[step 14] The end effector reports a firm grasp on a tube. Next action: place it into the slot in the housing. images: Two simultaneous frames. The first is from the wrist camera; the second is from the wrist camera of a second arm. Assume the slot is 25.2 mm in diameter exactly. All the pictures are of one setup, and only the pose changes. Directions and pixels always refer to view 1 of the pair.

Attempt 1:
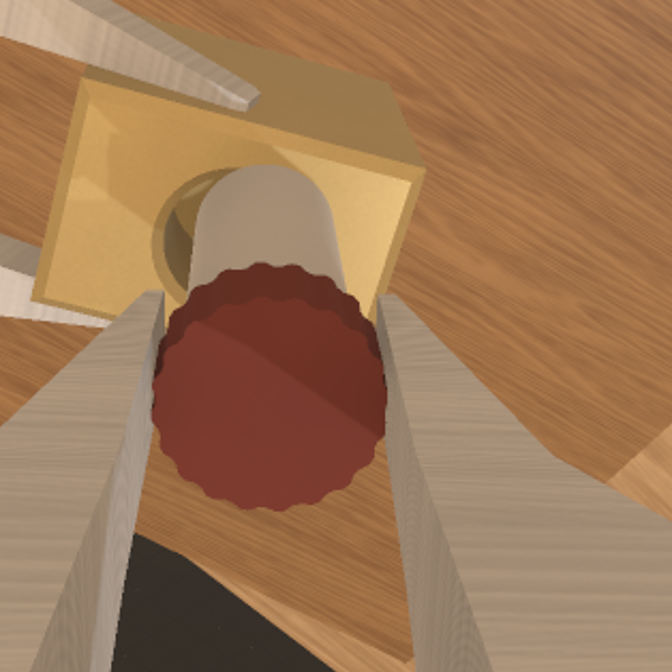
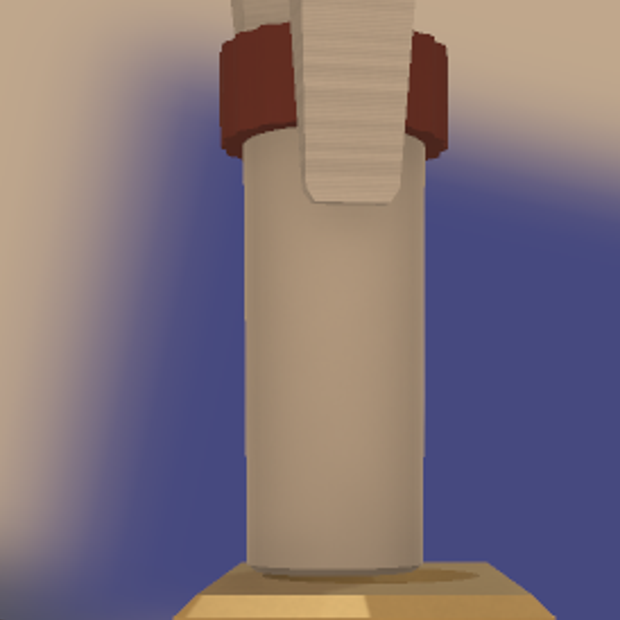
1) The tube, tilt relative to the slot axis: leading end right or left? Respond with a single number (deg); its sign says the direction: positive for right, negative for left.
0

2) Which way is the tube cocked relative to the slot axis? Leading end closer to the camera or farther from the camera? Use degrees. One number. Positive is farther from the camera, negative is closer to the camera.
0

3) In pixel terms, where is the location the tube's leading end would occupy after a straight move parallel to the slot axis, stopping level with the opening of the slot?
(264, 228)

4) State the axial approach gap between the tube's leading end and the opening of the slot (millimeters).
0.3 mm

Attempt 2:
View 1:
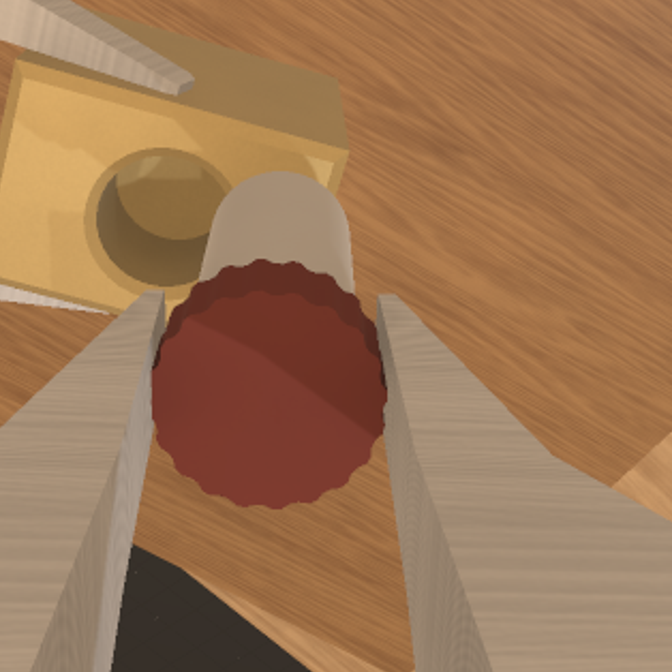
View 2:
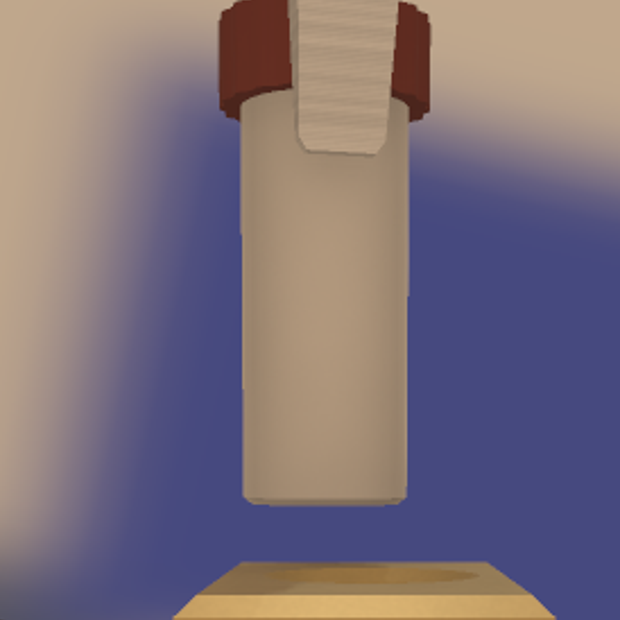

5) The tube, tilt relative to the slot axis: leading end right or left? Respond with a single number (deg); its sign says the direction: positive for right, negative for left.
1

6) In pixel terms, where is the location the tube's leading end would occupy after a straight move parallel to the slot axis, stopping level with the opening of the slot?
(281, 221)

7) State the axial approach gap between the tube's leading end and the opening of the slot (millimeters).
9.2 mm

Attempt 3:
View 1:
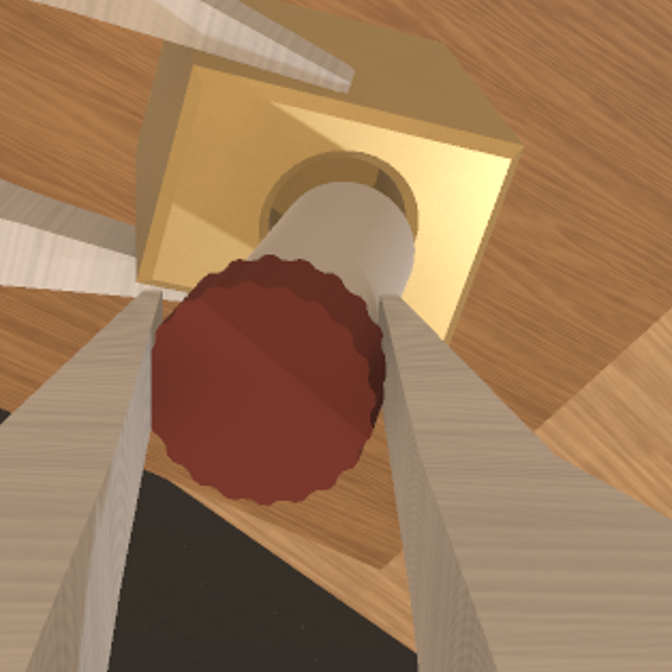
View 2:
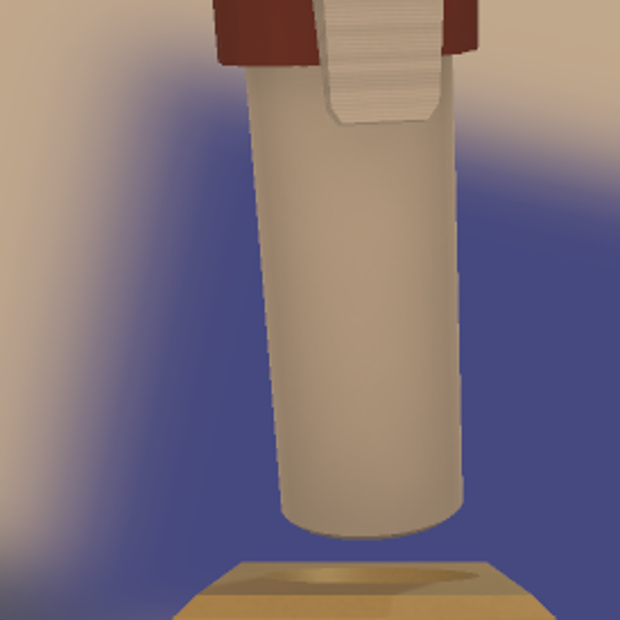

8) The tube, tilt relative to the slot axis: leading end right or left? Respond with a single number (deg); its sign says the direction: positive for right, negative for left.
14

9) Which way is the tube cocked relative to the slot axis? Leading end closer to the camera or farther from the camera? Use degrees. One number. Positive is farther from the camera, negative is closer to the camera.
14

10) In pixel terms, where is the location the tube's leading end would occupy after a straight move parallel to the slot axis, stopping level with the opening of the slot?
(339, 227)

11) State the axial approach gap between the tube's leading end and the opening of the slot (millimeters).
8.9 mm

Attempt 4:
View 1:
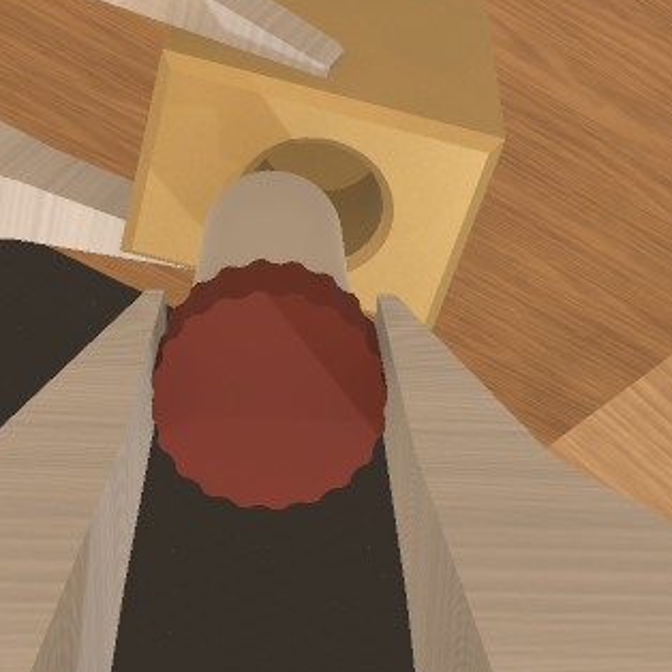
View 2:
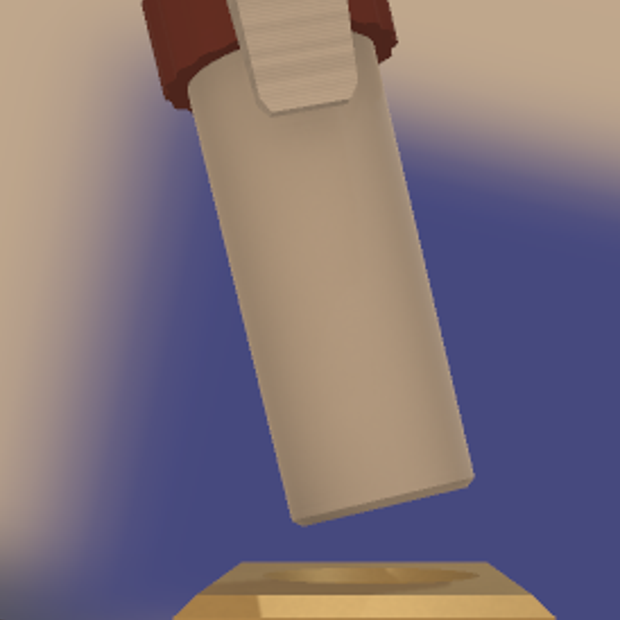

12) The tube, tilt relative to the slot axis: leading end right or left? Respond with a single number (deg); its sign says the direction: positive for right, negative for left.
-3

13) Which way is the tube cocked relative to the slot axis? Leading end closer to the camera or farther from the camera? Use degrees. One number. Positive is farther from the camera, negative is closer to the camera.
13

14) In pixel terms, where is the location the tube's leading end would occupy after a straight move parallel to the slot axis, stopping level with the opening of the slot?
(276, 209)

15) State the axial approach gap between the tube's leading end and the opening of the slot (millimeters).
9.3 mm

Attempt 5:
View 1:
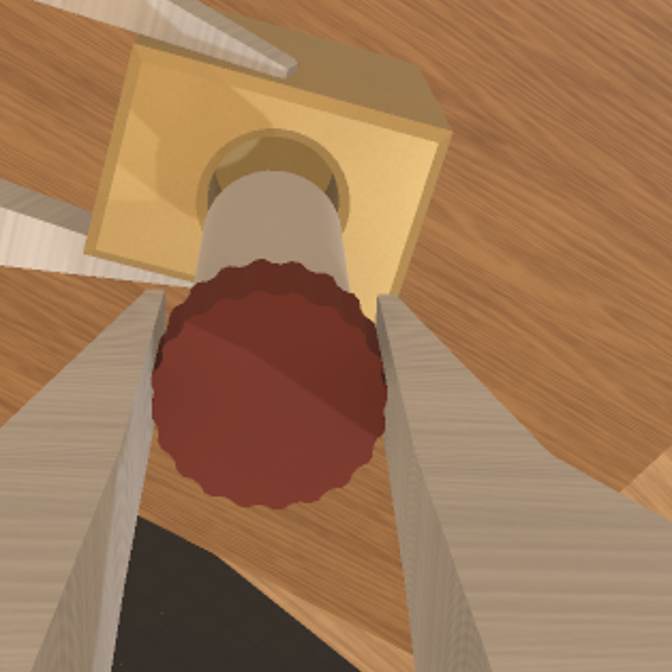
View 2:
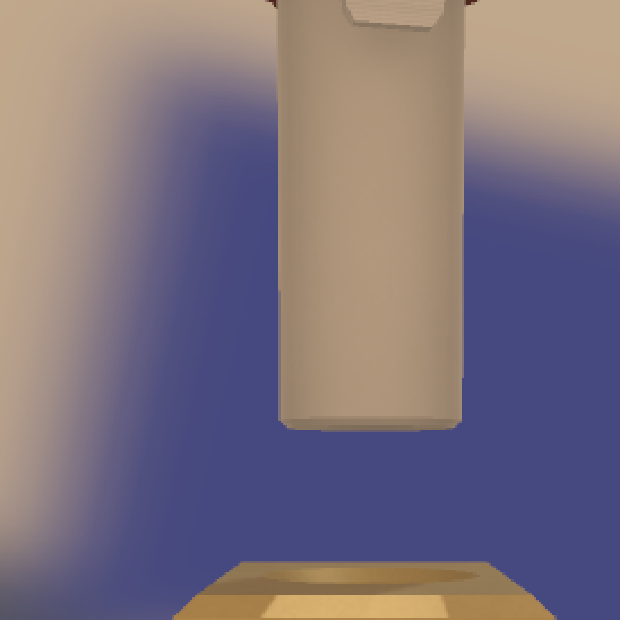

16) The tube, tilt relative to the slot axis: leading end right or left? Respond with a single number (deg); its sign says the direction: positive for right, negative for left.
0

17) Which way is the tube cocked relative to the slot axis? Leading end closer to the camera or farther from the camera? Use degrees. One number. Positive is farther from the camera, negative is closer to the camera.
0

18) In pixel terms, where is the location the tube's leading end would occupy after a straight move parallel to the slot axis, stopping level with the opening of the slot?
(273, 204)

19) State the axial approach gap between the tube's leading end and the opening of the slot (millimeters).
19.5 mm
